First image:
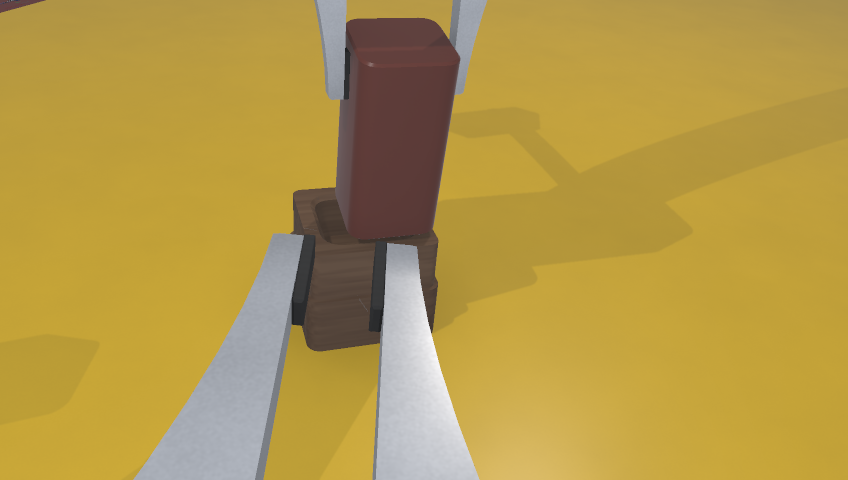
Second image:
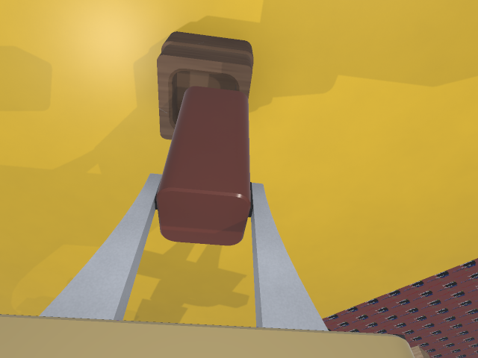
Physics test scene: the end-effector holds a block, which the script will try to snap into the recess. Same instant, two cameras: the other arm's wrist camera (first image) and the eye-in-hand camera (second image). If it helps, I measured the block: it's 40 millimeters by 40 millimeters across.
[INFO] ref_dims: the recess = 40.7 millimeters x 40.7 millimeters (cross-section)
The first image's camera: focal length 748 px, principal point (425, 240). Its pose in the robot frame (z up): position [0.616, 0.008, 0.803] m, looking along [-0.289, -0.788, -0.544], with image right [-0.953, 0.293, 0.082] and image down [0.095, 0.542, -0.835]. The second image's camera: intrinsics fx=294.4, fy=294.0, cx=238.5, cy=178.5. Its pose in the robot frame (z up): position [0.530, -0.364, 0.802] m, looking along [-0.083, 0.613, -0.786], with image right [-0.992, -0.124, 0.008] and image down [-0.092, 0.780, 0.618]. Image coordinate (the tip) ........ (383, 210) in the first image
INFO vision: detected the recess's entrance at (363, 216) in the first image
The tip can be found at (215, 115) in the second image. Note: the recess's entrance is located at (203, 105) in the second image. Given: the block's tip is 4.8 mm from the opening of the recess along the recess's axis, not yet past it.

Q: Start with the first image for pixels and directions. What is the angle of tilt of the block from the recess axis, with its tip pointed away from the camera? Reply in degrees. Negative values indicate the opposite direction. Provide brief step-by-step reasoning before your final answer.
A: If it were straight, the block would be seen about 59° from end-on
It's seen about 52° from end-on
Its tail end leans 59 - 52 = 7° towards the camera, so its tip points away from the camera
Answer: 7
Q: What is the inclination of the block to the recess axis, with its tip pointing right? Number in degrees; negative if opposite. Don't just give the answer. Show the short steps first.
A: Tip at (383, 210)
50 mm back along its center line: (393, 116)
If it were straight, that would be at (389, 109)
The difference has a component of 3.8 px right
At about 2.38 px/mm, that's 3.8 / 2.38 = 1.6 mm
Its tail end leans asin(1.6 / 50) = 2° that way, so its tip points left
Answer: -2
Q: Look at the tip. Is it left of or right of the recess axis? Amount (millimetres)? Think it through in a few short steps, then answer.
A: Tip at (383, 210), recess at (363, 216)
Gap along the axis ≈ 4.8 mm
Pushed straight in, it lands at (383, 219)
Its miss has a component of 20.1 px right
Scale that way ≈ 2.16 px/mm
Offset = 20.1 / 2.16 = 9.3 mm
Answer: right, 9.3 mm
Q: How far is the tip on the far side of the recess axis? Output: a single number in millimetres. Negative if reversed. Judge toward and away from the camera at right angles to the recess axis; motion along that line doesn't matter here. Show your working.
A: The first image: tip at (383, 210), recess at (363, 216)
The second image: tip at (215, 115), recess at (203, 105)
Let g be the gap along the axis, d the offset away from the first image's camera, and s the offset to the right in the first image
s ≈ 9.3 mm
In the first image it looks 3.1 mm out along the axis: 0.85 g + 0.52 d - 0.01 s = 3.1
In the second image it looks 4.6 mm out along the axis: 0.42 g - 0.9 d + 0.12 s = 4.6
Solving: g = 4.8 mm, d = -1.6 mm
Answer: -1.6
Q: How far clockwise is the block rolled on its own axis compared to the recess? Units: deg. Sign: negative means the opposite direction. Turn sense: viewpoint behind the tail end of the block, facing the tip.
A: 0
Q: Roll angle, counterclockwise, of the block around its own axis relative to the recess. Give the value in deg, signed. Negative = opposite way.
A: 0
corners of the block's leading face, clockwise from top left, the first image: (334, 188), (412, 182), (434, 232), (351, 241)
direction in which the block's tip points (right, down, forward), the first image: [-0.12, 0.76, 0.64]
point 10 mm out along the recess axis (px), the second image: (201, 112)
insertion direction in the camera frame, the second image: [-0.01, -0.62, 0.79]
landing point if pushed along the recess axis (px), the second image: (215, 112)
